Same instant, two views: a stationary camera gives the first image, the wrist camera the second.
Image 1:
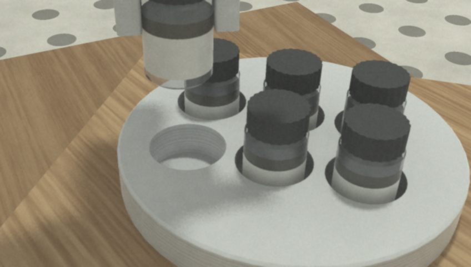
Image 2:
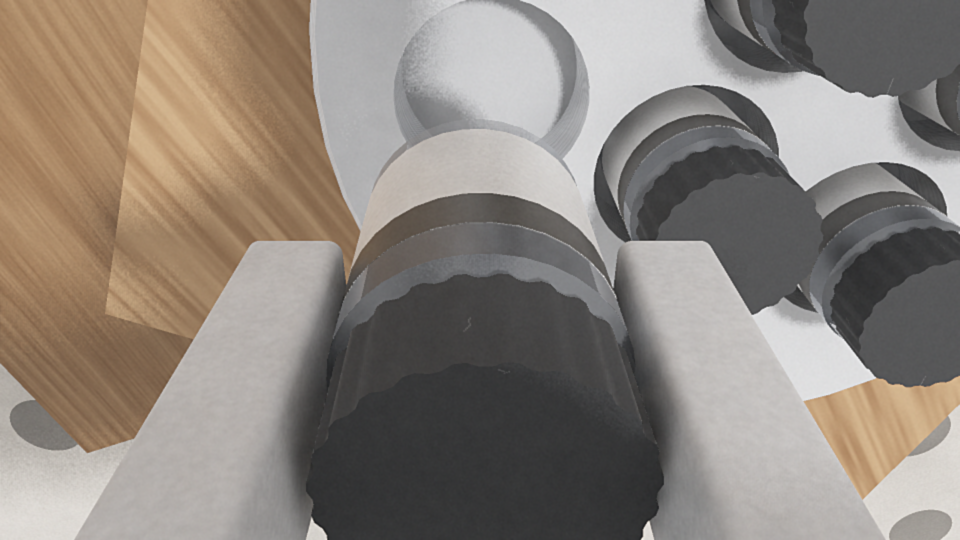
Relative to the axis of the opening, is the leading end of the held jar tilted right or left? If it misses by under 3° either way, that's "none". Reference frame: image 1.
none
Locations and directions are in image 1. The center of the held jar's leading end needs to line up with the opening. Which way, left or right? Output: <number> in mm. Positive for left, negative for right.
-3.4
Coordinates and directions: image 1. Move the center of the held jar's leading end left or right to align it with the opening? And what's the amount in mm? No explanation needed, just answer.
3.4 mm right
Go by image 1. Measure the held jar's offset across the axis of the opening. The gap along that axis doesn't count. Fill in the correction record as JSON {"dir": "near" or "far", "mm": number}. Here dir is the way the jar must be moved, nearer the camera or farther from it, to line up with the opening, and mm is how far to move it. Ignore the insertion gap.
{"dir": "far", "mm": 3.9}
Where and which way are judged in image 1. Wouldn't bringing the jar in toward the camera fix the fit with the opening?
No
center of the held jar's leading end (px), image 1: (178, 74)
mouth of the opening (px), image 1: (187, 145)
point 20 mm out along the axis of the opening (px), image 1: (187, 112)
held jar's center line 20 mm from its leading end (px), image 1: (177, 34)
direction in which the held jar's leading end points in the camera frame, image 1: [-0.04, 0.81, 0.58]
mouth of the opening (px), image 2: (491, 100)
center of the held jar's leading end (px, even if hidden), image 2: (475, 215)
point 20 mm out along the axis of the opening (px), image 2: (494, 135)
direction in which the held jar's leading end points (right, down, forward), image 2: [-0.02, -0.52, 0.85]
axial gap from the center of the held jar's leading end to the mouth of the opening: 43.5 mm
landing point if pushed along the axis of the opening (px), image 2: (474, 118)
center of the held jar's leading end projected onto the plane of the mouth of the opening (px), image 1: (181, 150)
